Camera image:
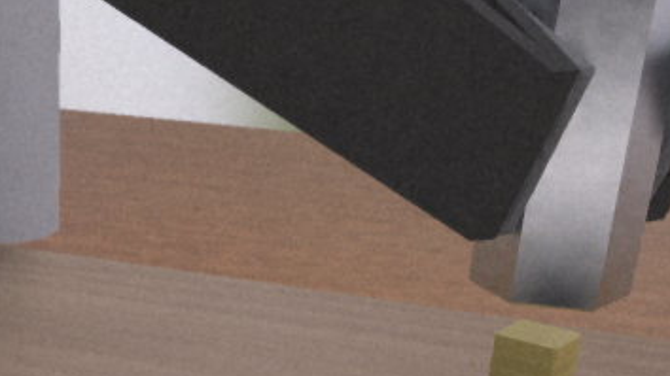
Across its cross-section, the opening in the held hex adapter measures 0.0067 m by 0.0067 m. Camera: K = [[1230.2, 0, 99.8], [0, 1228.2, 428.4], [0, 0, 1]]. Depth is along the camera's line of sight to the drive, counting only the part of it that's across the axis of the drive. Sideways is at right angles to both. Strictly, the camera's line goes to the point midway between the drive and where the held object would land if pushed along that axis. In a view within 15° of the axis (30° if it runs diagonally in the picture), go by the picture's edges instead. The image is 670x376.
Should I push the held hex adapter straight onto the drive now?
No. Twist the held hex adapter 3.9° counterclockwise, as seen from its top. Then slide it straight on.
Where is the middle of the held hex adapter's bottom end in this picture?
[547, 289]
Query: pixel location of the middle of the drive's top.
[538, 333]
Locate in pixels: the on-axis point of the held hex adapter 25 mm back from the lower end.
[596, 16]
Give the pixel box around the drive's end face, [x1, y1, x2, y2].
[493, 318, 583, 349]
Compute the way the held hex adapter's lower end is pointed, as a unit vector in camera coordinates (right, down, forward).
[-0.03, 0.91, 0.41]
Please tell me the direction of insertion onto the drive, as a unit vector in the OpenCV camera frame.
[-0.03, 0.91, 0.41]
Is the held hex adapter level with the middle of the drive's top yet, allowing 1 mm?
no
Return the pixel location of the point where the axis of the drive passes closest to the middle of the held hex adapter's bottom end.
[546, 289]
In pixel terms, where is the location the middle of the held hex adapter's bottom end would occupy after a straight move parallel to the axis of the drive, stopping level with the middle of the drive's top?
[539, 334]
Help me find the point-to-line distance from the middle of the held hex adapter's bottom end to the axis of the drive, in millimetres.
0 mm
